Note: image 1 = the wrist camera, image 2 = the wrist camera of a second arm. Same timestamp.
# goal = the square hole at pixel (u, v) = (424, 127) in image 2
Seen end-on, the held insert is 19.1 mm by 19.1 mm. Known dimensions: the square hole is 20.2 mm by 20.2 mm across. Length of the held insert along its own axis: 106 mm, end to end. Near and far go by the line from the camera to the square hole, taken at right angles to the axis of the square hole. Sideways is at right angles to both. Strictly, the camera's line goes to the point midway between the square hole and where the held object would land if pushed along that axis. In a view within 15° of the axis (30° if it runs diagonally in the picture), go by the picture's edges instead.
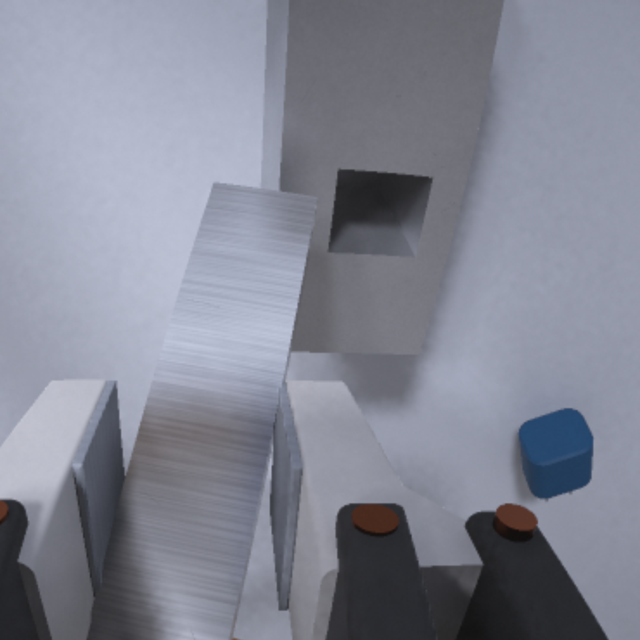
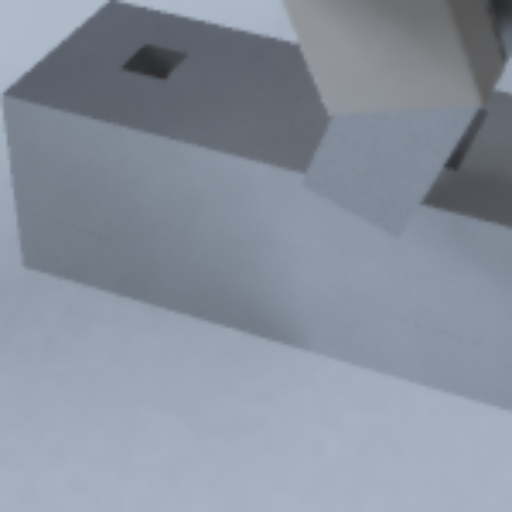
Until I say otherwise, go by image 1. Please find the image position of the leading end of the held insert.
(264, 222)
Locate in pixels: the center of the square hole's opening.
(379, 215)
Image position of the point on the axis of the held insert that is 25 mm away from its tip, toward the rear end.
(238, 328)
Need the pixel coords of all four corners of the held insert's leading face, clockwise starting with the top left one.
(213, 182), (317, 197), (308, 260), (218, 245)
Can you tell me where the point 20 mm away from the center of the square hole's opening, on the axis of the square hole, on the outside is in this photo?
(403, 264)
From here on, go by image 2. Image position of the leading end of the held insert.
(372, 170)
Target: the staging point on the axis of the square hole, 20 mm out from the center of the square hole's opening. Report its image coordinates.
(429, 41)
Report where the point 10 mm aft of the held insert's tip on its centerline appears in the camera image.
(388, 140)
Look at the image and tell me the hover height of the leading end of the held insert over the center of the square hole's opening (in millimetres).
7.7
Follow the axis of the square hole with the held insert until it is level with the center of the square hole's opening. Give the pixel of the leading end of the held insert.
(371, 204)
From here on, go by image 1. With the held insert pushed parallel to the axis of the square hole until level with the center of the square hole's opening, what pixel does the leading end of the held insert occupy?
(261, 205)
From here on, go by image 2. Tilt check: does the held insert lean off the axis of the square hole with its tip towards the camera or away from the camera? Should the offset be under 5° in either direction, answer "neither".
away
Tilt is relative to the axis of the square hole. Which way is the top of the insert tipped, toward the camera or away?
toward
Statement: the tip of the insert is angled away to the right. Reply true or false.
false
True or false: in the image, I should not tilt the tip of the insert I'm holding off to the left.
True
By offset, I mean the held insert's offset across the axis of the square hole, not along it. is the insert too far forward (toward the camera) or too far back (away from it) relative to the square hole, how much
too far forward, 23.3 mm
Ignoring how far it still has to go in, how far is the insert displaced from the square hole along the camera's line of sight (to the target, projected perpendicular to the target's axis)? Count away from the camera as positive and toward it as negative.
-23.3 mm
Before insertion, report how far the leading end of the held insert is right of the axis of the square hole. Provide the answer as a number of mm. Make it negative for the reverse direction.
-9.2
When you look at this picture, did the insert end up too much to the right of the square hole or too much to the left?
left
